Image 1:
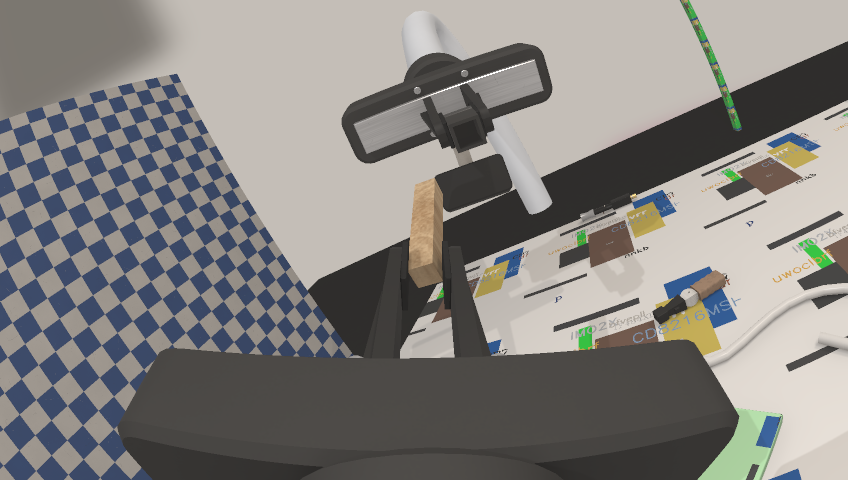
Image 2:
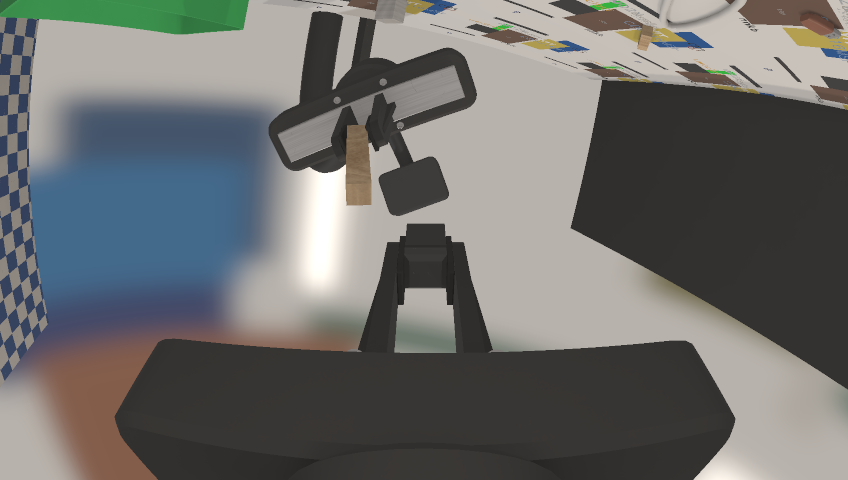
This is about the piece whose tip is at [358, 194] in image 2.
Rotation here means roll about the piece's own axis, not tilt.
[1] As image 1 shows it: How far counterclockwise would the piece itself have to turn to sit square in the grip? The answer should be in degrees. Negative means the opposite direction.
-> -23
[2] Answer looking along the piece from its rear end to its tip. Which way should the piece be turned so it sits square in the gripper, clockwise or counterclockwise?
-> clockwise
